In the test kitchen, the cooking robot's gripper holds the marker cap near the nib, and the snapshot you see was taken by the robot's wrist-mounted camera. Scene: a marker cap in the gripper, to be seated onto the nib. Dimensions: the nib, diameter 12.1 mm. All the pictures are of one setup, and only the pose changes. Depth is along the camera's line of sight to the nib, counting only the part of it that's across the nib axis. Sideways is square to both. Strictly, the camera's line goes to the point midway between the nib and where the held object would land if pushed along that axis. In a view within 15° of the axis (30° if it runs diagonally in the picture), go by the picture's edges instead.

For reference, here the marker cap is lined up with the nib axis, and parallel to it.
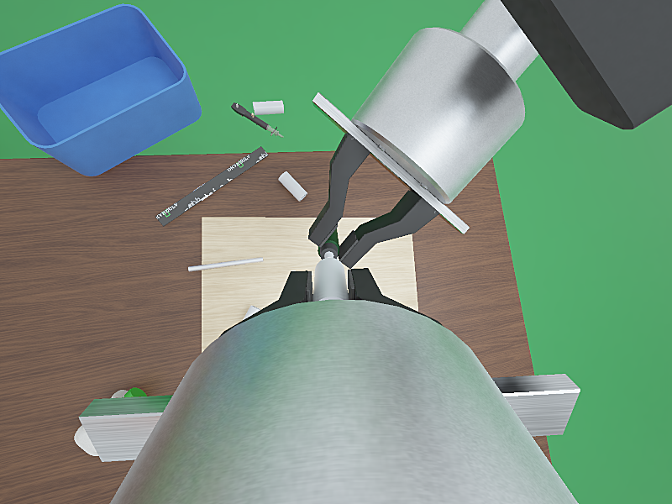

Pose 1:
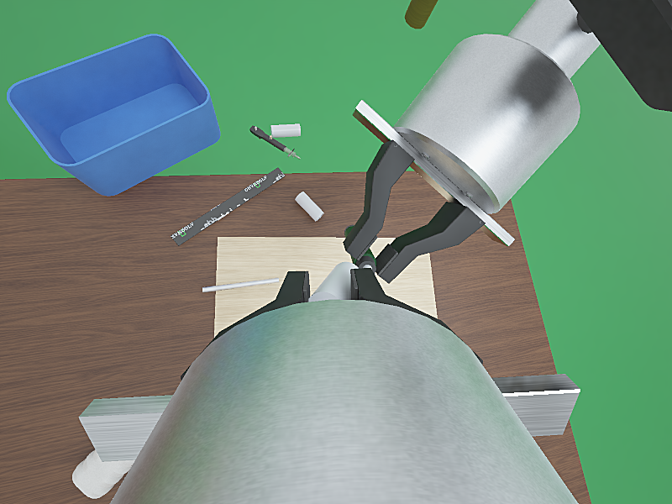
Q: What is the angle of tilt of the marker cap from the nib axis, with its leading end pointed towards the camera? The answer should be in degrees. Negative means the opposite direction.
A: -5

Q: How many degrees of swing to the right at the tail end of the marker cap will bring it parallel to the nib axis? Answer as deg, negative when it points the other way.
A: 17

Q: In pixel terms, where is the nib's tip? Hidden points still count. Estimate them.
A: (368, 272)

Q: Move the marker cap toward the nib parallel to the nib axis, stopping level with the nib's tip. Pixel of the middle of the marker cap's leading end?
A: (346, 273)

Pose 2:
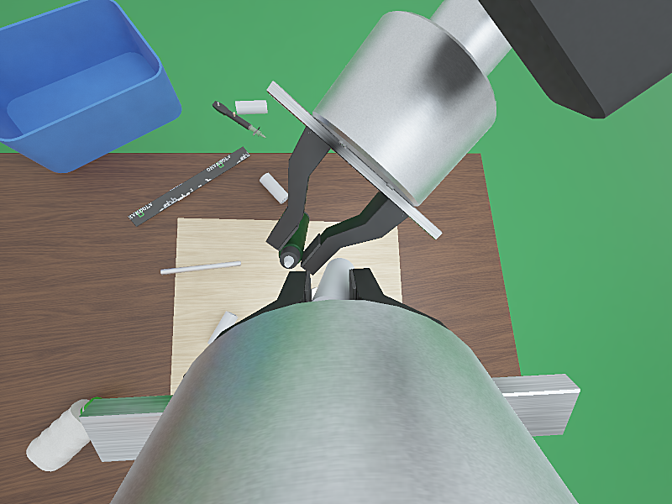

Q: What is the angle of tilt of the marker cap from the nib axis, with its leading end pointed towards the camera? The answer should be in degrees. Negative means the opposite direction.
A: 2

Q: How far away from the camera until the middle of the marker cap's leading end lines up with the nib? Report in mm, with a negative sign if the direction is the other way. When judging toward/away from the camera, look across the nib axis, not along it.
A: -0.4

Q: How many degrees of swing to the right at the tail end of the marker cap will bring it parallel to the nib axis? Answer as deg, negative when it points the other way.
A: 11

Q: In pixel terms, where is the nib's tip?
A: (287, 264)

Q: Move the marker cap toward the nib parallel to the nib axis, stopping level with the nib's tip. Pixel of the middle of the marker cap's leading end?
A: (340, 269)

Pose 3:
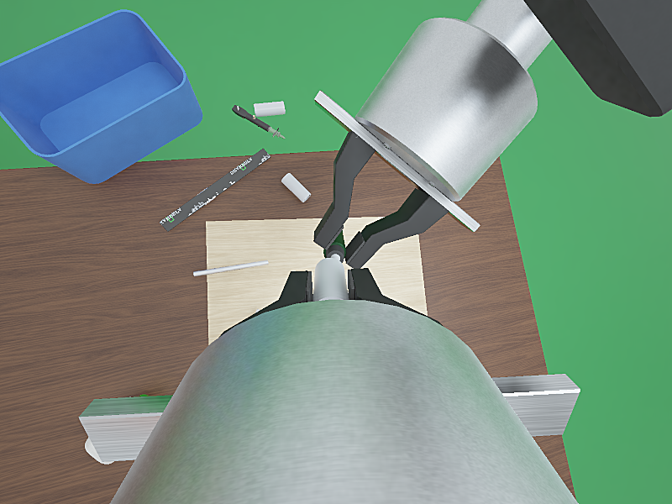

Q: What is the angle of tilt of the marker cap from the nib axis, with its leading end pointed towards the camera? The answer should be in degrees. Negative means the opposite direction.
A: 0

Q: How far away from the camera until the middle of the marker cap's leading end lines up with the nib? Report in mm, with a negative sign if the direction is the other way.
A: -0.3

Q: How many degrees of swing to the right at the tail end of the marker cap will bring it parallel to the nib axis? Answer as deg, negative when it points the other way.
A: 0

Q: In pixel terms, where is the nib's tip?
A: (335, 262)

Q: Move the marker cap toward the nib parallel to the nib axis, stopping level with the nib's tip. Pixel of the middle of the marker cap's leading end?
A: (329, 263)

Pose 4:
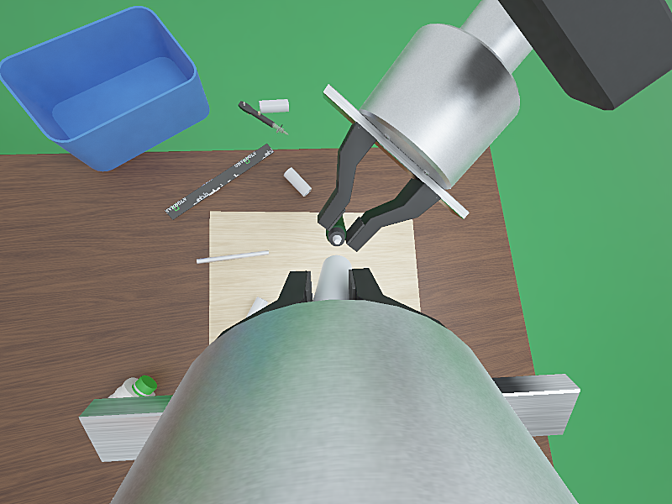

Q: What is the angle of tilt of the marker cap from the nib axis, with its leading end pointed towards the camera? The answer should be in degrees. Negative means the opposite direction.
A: 4

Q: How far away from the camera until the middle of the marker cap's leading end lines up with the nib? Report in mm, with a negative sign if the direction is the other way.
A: -4.5

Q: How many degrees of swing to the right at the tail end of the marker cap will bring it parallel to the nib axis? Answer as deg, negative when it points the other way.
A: 8

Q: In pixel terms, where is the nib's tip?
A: (337, 242)

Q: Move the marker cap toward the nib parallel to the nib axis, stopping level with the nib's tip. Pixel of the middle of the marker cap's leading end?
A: (335, 248)

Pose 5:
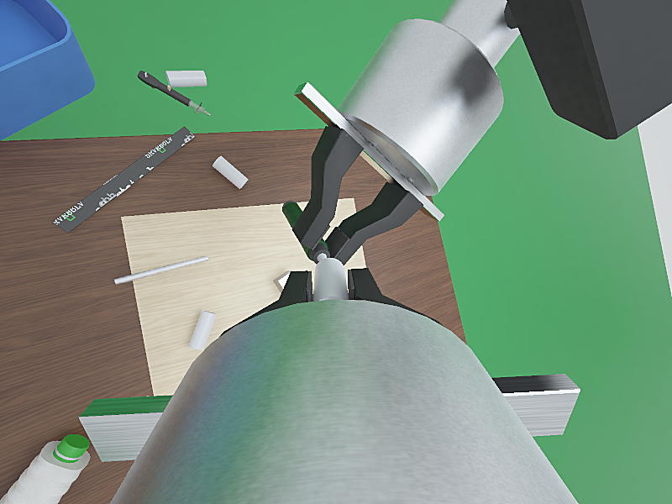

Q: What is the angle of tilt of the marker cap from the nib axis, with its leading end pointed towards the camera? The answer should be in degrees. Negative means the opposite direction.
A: -13

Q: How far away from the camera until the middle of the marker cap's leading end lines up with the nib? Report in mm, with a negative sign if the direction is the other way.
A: -0.5

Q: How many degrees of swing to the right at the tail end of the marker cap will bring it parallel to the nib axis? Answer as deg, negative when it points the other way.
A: 13

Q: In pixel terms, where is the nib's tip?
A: (324, 262)

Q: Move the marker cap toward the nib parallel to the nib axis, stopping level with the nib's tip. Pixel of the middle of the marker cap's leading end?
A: (324, 263)

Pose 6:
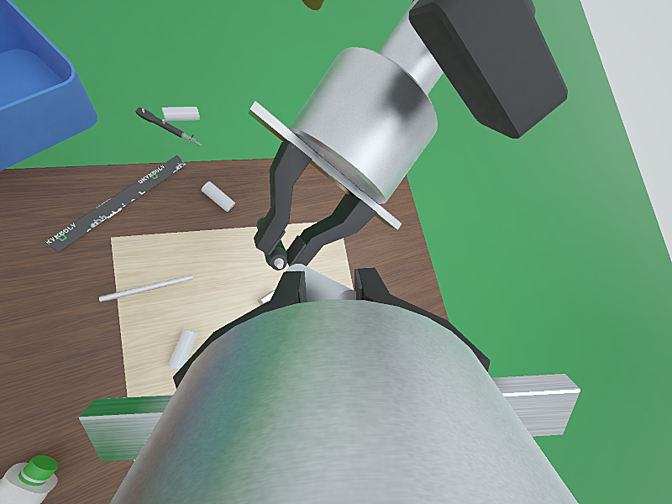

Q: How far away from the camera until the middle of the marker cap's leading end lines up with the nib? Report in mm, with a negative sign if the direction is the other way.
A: 0.6

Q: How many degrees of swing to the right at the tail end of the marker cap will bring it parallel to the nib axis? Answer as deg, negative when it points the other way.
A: -21

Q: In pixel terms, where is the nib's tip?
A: (280, 266)

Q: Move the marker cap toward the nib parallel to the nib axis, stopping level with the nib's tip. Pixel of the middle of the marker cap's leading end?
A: (288, 261)

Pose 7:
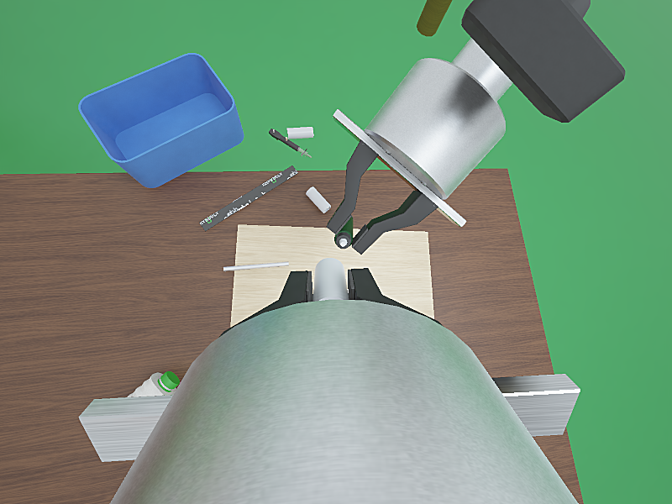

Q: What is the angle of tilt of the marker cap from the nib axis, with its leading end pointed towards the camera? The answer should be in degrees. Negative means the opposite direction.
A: 5

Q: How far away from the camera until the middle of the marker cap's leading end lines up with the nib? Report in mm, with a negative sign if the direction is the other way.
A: -3.1

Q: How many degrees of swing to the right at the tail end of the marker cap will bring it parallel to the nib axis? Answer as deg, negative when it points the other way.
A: -6

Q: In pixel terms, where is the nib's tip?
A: (342, 244)

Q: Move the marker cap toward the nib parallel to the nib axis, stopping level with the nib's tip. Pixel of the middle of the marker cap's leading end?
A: (335, 246)
